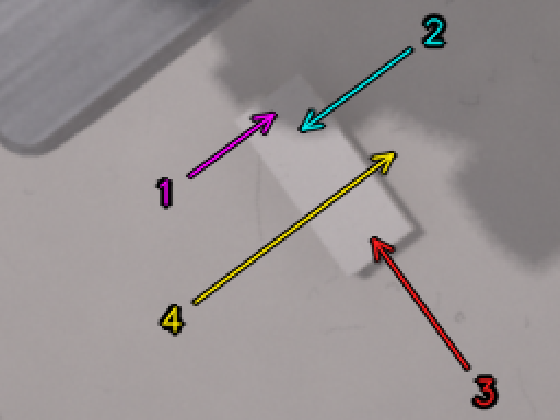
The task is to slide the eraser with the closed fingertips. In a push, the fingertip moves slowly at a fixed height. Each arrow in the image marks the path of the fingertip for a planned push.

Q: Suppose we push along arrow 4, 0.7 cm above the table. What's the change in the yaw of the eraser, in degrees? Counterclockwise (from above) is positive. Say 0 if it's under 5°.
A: 49
